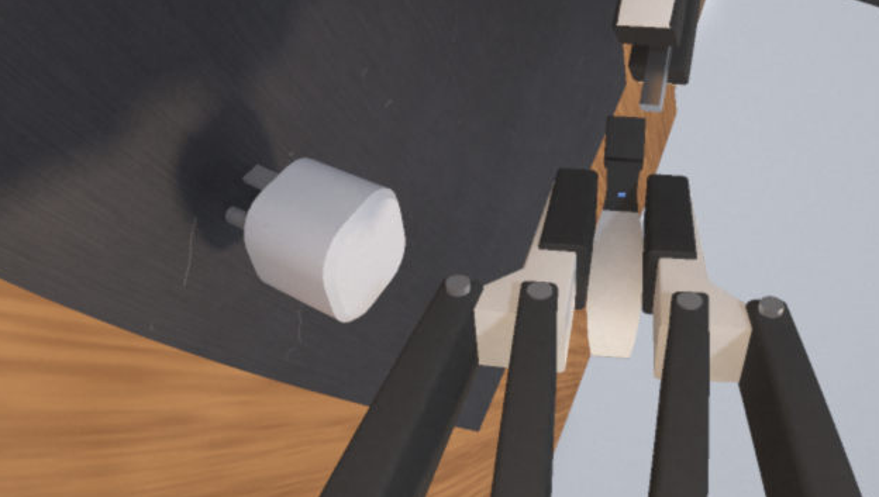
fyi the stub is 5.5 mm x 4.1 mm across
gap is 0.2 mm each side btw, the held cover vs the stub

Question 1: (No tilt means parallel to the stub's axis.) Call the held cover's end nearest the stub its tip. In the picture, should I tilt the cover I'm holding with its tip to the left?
No

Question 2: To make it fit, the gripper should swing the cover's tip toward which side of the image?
Right

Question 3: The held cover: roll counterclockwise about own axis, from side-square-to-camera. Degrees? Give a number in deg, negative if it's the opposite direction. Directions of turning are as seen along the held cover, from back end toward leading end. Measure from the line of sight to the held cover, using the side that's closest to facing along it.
0

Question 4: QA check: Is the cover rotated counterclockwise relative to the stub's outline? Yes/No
No

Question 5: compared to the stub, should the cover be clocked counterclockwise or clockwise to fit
counterclockwise

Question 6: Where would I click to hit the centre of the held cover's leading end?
(626, 122)

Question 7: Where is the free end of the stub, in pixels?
(650, 108)

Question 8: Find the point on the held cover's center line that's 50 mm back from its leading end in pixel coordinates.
(613, 315)

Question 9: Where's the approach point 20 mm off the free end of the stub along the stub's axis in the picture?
(637, 179)

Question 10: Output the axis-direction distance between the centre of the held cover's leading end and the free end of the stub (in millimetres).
5 mm

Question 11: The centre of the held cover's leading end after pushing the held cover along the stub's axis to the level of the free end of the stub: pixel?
(629, 104)
